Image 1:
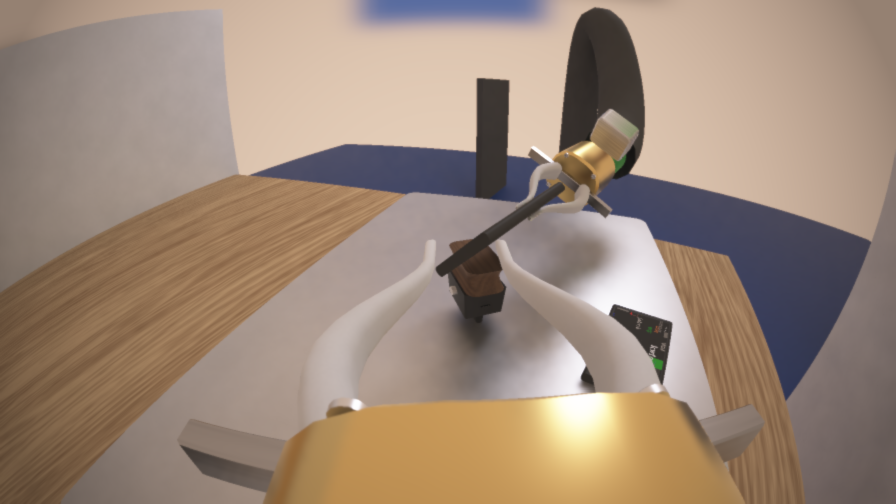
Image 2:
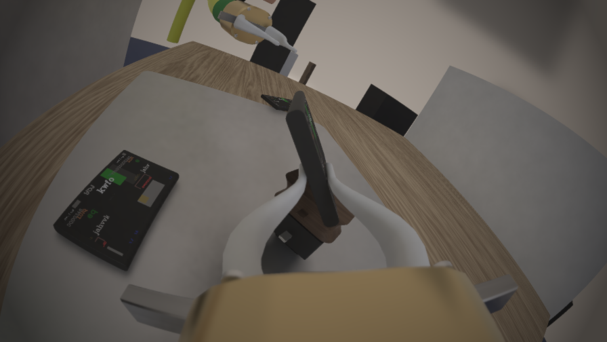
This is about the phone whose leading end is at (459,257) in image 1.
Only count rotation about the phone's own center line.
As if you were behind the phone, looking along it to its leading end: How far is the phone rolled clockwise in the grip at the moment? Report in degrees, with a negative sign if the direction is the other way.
-19
